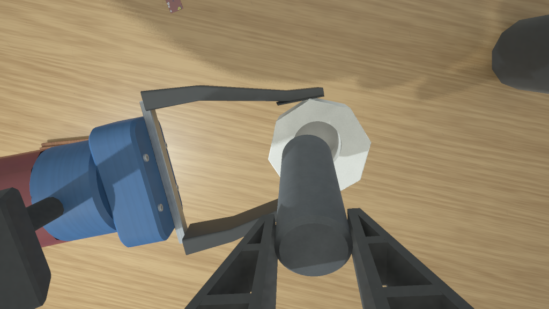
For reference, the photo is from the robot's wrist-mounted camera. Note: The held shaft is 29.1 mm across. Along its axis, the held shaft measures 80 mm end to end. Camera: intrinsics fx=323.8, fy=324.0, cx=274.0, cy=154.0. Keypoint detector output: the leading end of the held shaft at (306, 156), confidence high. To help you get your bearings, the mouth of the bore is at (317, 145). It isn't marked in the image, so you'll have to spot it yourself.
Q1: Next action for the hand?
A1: Tilt the held shaft's rear end 11.3° up in the image, pivoting on its tip. Move the held shaft 6.8 mm right and 3.2 mm up in the image. Then push it straight in.
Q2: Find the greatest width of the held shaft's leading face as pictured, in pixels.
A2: 43
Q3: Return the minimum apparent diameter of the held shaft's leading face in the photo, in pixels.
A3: 38
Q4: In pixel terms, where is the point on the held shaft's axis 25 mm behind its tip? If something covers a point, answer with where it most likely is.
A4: (308, 176)
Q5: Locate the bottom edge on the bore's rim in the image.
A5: (316, 168)
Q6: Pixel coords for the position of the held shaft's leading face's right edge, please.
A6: (327, 156)
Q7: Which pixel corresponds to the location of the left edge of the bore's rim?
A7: (292, 144)
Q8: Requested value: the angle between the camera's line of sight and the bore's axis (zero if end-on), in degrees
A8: 12.6
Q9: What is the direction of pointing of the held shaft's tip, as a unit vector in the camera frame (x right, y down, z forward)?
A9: [0.06, -0.43, 0.90]
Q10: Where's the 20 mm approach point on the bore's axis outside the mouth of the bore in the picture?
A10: (318, 152)
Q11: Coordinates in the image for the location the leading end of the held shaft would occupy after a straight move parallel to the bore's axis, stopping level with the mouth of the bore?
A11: (306, 150)
